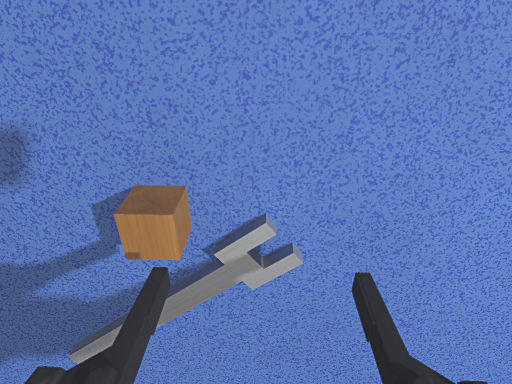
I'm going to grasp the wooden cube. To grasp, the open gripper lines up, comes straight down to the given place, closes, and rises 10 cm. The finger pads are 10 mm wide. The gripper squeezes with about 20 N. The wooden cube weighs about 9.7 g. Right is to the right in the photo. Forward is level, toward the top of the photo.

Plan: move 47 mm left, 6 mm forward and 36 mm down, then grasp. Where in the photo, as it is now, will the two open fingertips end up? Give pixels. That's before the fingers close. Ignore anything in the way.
(92, 211) and (239, 215)

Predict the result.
It's held firmly, and lifts cleanly.

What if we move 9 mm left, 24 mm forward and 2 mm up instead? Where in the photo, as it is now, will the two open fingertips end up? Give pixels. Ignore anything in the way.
(133, 229) and (340, 234)
